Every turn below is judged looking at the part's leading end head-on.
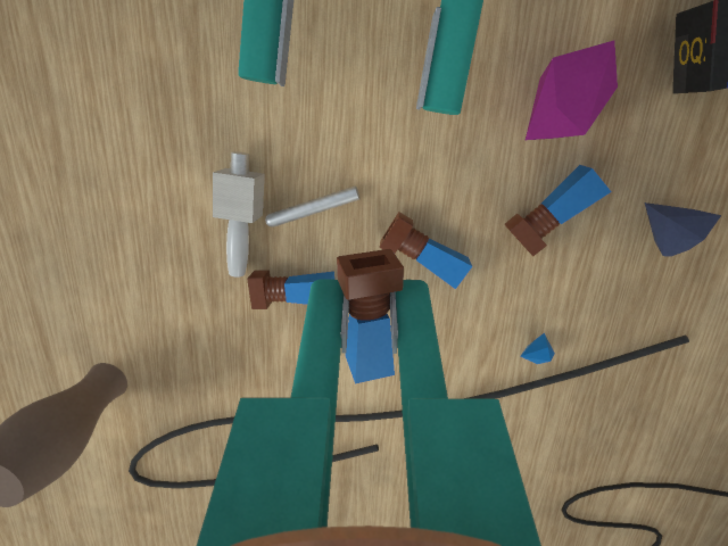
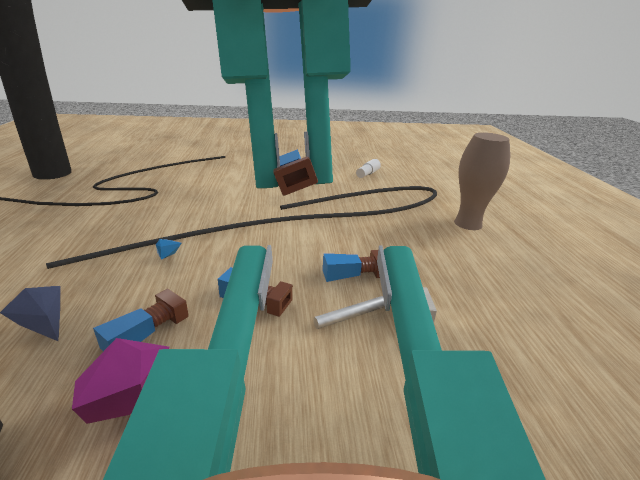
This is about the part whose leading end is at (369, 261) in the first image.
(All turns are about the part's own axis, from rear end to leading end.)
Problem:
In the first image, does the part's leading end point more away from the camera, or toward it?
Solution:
Toward
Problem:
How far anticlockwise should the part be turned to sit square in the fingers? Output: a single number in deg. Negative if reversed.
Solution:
-17
